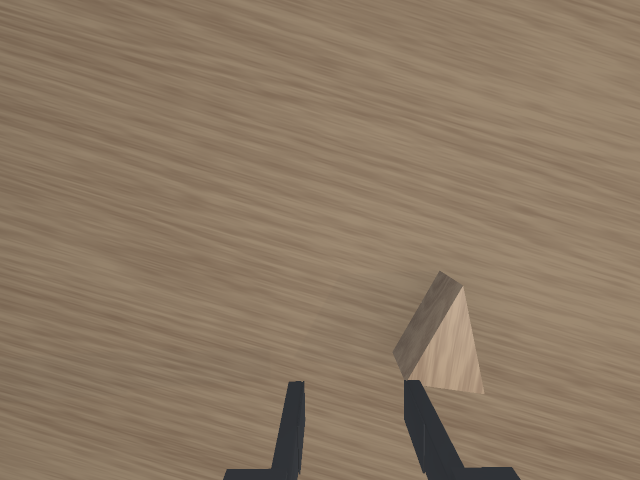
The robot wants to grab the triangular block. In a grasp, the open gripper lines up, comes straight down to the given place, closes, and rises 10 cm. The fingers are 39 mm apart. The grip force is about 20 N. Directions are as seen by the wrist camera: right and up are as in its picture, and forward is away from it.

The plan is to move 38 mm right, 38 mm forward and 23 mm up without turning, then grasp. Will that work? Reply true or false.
true

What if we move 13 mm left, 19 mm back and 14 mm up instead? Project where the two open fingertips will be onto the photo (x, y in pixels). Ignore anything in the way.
(266, 382) and (378, 381)
